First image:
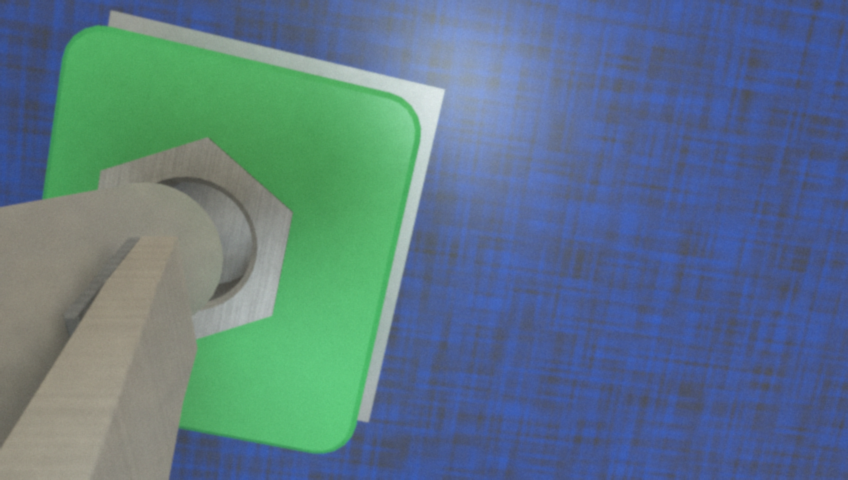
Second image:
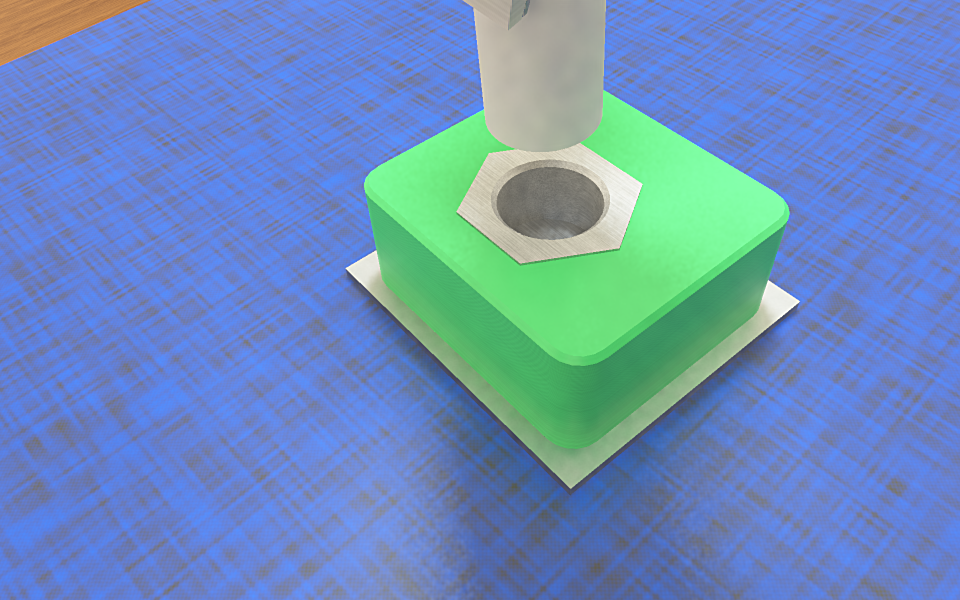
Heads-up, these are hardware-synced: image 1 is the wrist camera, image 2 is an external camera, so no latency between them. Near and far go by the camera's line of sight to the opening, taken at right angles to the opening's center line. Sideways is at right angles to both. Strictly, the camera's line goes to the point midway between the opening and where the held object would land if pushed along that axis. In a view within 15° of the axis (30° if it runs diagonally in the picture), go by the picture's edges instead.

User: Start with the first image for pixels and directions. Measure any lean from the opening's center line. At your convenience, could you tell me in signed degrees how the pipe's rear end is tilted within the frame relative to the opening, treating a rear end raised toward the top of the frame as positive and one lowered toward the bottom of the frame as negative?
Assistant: +3°

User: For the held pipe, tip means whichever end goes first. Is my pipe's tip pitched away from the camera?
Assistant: No.

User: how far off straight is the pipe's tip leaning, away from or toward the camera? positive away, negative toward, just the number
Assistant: -2°
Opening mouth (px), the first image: (188, 244)
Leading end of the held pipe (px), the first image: (149, 255)
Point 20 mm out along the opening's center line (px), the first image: (167, 258)
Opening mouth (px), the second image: (550, 197)
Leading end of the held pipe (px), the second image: (543, 113)
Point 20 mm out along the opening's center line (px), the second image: (551, 152)
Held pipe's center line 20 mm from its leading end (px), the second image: (541, 59)
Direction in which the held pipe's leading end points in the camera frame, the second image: [0.09, 0.63, 0.77]
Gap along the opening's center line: 34 mm
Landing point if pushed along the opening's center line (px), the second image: (541, 194)
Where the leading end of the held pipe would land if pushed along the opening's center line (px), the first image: (187, 233)

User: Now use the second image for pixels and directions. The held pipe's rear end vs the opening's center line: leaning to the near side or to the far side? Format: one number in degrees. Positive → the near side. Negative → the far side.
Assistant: 2

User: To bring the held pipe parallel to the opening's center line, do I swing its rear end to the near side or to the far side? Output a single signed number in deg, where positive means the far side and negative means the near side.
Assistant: 2
